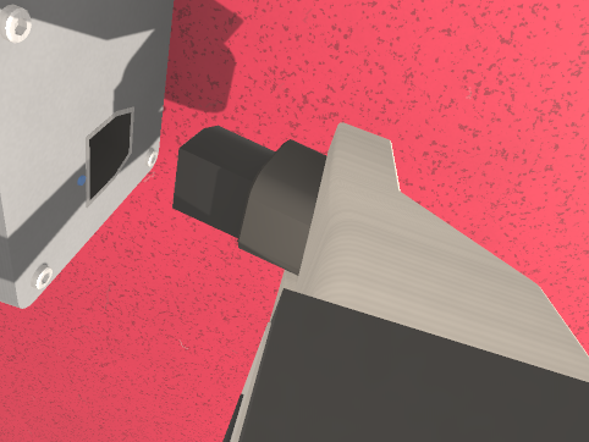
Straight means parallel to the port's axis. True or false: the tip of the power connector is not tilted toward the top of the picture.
False
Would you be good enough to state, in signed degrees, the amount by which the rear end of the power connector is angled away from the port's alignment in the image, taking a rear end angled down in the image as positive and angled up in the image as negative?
+4°
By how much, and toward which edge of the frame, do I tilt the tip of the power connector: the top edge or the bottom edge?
4° toward the bottom edge
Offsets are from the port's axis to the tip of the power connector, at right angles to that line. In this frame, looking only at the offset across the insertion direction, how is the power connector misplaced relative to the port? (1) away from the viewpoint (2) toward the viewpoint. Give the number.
2
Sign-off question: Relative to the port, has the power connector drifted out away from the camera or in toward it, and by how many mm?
In toward the camera, 4 mm
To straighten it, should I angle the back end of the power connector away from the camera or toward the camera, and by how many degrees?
Away from the camera, 7 degrees
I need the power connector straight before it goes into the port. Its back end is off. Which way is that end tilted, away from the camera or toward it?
Toward the camera.
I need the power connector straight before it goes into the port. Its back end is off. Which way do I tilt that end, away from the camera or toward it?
Away from the camera.
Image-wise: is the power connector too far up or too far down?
Too far up
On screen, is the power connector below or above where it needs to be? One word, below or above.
above
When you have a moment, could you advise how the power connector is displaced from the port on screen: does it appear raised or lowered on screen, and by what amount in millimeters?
Raised, 4 mm
